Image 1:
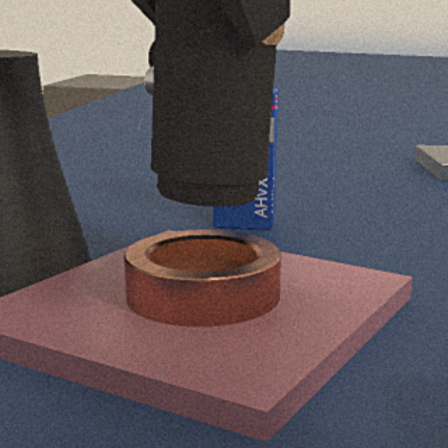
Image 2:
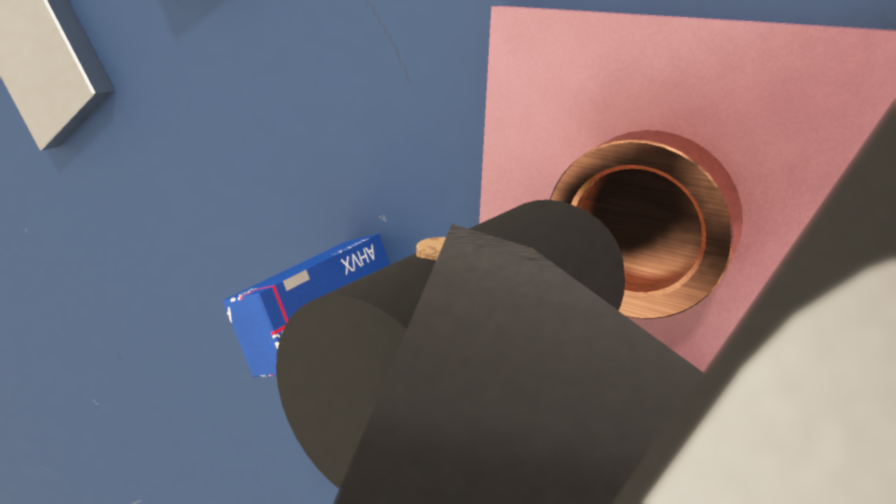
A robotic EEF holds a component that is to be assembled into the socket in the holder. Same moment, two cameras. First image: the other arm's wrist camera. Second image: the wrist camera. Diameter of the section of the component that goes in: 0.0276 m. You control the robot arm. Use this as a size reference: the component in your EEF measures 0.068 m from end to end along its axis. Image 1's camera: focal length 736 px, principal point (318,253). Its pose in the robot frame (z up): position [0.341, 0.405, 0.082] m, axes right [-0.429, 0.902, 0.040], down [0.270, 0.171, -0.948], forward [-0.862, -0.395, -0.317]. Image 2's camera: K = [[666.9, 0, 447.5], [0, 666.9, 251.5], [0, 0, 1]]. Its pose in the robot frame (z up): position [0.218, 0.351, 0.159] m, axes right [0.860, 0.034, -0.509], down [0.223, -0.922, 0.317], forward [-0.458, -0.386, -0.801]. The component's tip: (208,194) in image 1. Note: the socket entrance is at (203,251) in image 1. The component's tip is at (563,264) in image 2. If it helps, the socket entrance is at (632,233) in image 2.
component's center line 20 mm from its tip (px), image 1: (212,121)
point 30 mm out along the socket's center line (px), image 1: (202,139)
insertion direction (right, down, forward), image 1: [-0.04, 0.95, 0.32]
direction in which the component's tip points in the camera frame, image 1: [-0.10, 0.95, 0.31]
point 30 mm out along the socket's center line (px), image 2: (586,281)
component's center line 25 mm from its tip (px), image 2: (510,302)
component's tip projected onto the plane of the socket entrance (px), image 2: (584,246)
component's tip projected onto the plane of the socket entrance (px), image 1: (208,238)
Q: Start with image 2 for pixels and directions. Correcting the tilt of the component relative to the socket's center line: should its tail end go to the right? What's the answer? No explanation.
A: yes
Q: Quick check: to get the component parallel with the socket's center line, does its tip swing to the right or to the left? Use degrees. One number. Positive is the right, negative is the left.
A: -2
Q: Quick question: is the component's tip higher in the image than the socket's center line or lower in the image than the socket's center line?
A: lower
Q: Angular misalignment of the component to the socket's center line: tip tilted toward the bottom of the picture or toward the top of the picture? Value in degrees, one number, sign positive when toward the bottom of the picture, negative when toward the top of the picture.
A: +3
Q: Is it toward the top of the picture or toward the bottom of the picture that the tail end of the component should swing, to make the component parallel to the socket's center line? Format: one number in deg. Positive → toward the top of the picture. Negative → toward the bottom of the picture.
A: -3
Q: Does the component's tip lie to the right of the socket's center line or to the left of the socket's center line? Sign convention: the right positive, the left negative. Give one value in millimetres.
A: -11
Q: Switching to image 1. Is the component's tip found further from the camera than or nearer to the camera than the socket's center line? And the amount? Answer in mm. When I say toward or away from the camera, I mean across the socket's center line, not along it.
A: 12 mm further
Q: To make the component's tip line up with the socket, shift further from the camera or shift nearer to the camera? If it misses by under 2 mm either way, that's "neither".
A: nearer
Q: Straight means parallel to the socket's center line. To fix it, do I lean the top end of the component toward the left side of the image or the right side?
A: Left side
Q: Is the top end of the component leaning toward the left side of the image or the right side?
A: Right side
